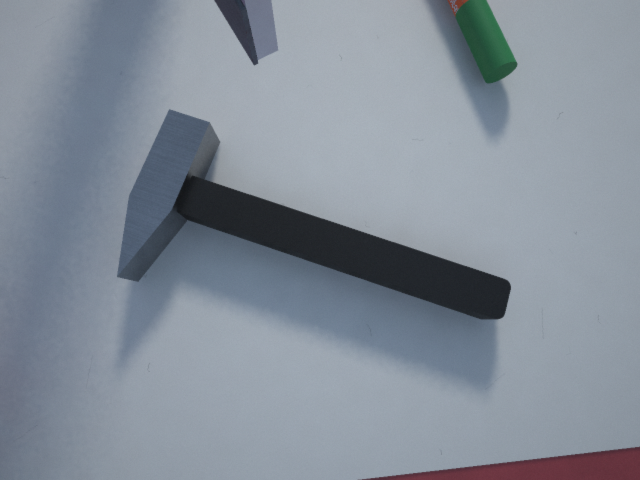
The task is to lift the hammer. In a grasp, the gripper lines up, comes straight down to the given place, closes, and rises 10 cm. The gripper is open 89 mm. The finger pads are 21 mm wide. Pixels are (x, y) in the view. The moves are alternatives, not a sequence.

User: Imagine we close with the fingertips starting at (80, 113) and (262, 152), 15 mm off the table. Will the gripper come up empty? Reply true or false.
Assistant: false

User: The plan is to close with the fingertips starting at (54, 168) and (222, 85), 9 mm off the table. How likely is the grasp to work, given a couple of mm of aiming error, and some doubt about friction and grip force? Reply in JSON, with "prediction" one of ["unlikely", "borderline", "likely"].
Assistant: {"prediction": "unlikely"}

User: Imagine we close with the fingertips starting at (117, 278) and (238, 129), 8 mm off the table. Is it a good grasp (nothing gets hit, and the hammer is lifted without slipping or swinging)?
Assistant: Yes

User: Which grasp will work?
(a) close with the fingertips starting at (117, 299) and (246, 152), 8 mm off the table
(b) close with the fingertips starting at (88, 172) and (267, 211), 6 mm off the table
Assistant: (a)

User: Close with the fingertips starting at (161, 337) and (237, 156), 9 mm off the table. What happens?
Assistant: It's held firmly, and lifts cleanly.

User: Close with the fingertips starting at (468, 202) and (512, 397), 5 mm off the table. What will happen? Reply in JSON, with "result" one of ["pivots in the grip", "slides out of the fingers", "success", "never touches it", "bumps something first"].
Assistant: {"result": "pivots in the grip"}

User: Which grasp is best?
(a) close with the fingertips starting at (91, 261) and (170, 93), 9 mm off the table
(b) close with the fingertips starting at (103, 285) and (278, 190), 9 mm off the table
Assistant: (b)

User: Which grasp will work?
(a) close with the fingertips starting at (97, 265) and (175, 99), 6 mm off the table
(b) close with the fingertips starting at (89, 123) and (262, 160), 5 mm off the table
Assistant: (b)
